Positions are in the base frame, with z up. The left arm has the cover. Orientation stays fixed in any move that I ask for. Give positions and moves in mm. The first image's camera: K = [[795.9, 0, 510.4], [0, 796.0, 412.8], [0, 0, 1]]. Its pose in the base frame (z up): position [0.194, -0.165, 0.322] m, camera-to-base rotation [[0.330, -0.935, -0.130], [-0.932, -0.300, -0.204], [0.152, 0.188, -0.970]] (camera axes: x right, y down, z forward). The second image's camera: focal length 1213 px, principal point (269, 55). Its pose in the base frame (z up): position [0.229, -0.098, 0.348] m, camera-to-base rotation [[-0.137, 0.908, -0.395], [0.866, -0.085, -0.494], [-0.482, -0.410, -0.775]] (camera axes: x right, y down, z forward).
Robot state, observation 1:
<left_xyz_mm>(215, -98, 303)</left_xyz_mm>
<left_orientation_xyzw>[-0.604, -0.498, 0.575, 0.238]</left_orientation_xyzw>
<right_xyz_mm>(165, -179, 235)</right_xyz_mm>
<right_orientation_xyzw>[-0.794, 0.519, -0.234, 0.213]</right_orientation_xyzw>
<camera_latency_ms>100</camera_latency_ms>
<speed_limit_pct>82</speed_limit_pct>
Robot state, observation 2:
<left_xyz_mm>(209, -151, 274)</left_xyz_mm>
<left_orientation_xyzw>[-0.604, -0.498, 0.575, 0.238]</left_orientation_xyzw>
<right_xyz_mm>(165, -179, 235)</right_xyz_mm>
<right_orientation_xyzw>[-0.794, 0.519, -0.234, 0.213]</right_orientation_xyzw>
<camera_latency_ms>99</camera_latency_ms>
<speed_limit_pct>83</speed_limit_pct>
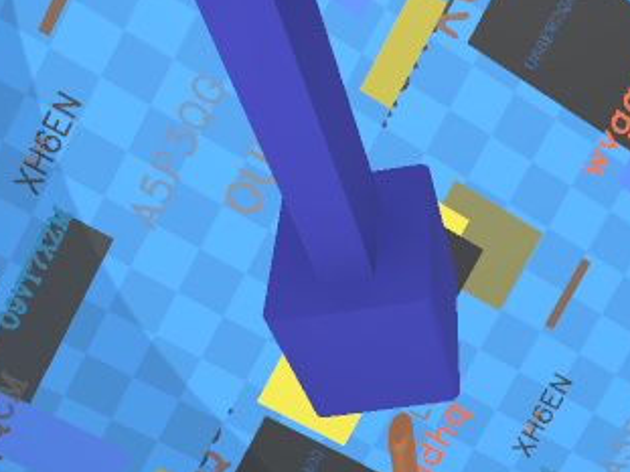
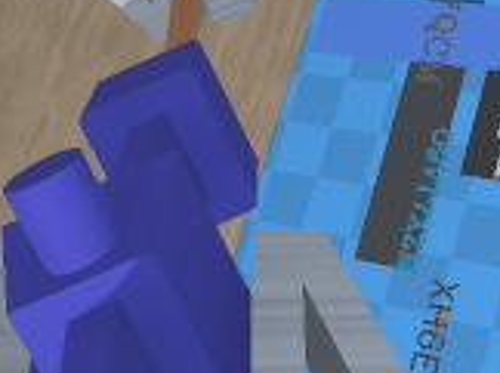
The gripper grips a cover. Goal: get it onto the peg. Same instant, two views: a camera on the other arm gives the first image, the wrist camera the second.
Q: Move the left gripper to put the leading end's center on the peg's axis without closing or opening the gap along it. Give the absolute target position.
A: (208, -151, 275)
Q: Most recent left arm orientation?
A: [-0.604, -0.498, 0.575, 0.238]
